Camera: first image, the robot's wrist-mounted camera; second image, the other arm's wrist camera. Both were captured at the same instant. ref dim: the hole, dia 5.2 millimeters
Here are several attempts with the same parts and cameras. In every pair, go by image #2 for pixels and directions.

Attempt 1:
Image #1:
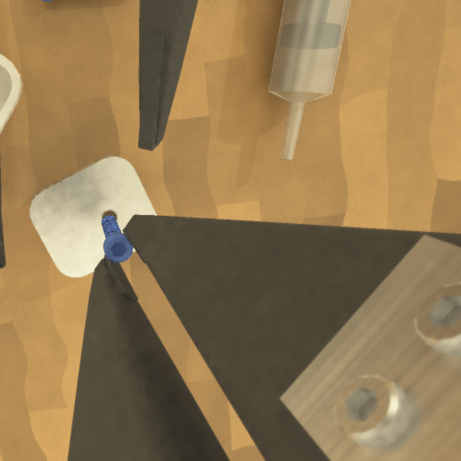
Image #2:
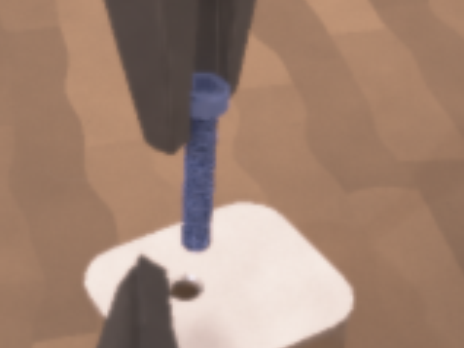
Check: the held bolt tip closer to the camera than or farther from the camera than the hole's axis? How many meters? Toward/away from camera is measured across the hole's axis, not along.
closer, 0.001 m
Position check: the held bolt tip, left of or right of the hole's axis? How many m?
right, 0.002 m
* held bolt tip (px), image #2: (195, 243)

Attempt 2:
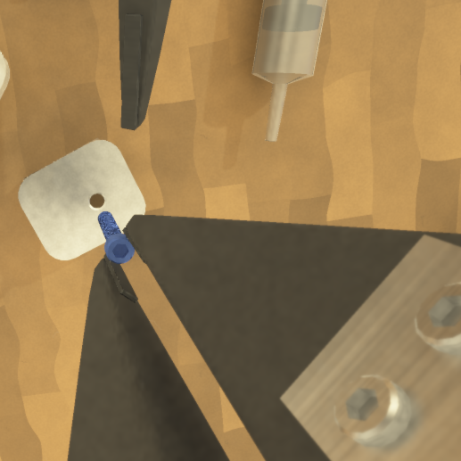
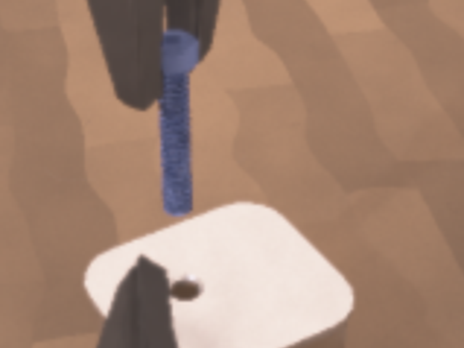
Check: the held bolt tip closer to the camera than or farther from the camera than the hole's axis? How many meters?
farther, 0.003 m
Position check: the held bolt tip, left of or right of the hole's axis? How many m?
left, 0.001 m
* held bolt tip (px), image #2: (177, 207)
